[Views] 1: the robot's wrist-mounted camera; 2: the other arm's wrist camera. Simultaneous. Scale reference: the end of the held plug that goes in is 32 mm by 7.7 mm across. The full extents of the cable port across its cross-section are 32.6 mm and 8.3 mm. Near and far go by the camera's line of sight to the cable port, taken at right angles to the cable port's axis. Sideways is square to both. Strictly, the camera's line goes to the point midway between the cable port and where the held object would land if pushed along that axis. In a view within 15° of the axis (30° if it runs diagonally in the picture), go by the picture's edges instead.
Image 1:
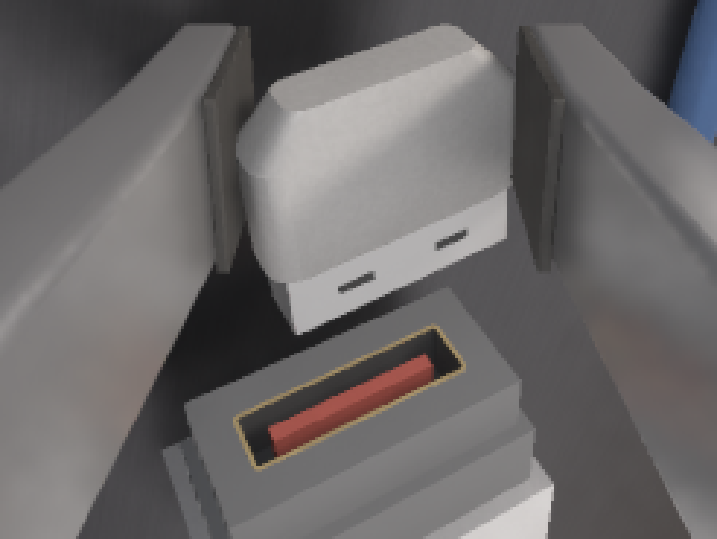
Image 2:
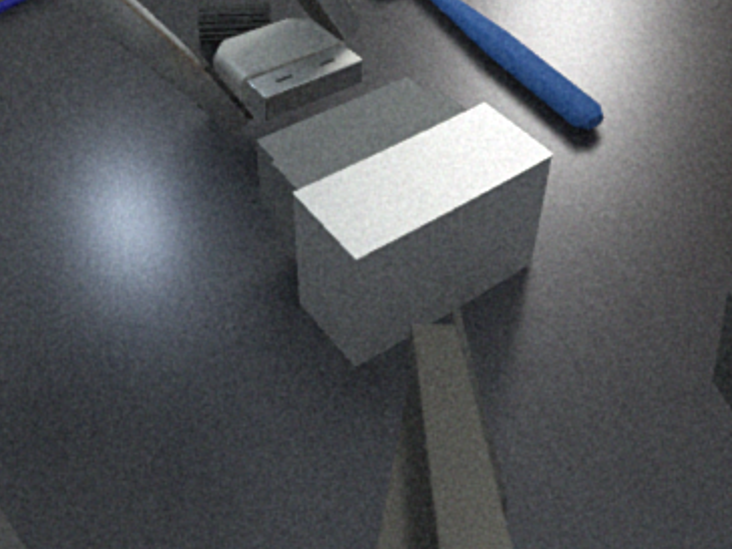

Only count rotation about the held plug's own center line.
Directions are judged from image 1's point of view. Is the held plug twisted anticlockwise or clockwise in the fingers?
Anticlockwise
